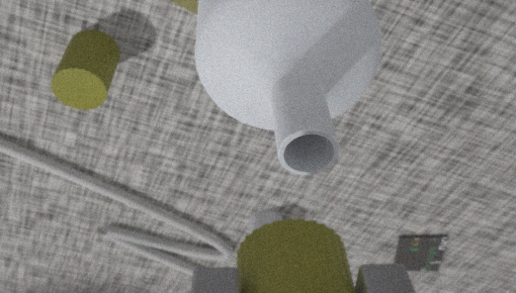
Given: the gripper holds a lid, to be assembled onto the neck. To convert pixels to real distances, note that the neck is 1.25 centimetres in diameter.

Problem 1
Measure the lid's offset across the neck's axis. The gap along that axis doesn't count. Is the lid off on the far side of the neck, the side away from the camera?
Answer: Yes

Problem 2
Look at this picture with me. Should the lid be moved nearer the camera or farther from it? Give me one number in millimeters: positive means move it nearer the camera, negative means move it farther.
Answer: +8.6 mm

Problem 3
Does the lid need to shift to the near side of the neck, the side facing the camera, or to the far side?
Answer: near

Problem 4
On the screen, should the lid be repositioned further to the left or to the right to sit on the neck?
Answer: It should be repositioned further to the right.

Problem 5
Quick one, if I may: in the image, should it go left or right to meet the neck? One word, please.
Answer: right
